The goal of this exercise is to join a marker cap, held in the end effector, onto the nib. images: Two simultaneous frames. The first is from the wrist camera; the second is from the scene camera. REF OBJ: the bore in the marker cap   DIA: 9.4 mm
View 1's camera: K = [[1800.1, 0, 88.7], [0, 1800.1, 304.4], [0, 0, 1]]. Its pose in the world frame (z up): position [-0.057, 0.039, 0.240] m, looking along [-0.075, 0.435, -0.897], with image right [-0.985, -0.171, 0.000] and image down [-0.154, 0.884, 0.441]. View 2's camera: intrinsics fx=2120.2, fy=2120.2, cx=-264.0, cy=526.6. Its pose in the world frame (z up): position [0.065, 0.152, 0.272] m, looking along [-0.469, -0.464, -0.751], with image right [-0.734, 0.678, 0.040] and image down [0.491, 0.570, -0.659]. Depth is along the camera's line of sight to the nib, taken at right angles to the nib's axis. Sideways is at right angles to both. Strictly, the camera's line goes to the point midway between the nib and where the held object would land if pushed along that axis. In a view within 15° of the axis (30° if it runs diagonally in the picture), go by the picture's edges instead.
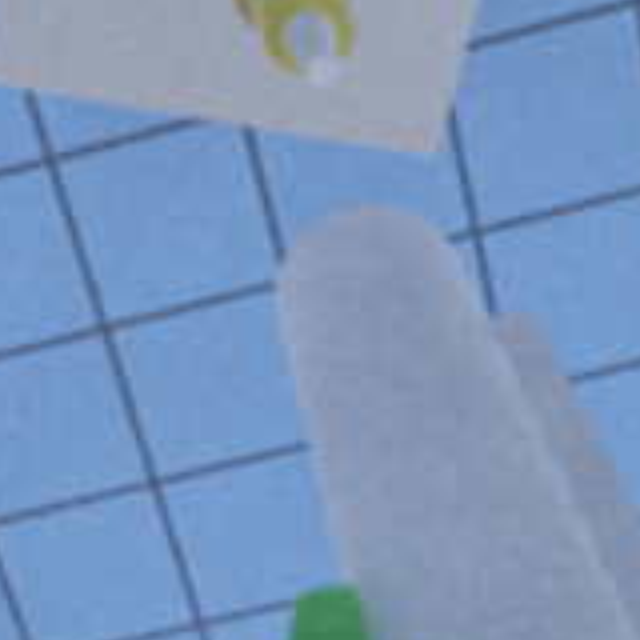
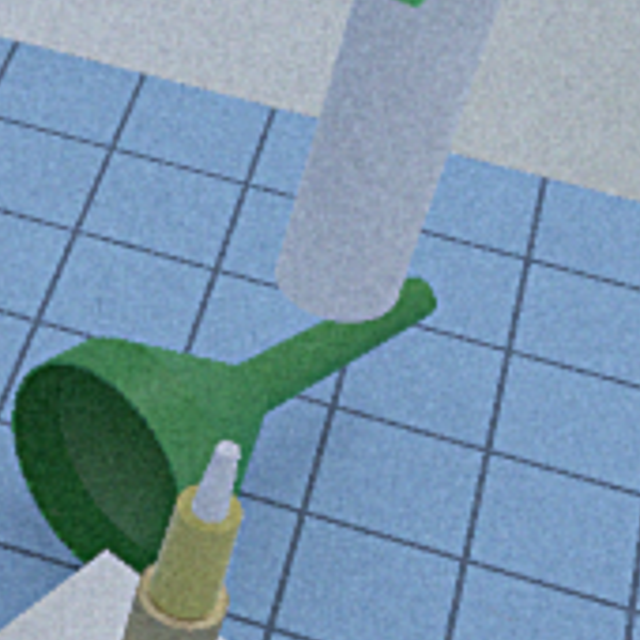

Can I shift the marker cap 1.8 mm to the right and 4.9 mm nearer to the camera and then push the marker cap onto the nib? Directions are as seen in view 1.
Yes. It's already straight, so go ahead.
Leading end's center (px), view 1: [367, 288]
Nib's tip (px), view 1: [322, 71]
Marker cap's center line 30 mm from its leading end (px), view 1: [461, 551]
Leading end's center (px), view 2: [335, 283]
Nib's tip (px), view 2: [228, 449]
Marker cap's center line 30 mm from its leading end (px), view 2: [421, 15]
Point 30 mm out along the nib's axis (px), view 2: [295, 233]
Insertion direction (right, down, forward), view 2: [-0.04, 0.66, 0.75]
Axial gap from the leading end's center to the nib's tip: 26.6 mm
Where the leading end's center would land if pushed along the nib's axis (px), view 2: [271, 472]
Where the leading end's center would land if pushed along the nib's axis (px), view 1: [319, 137]
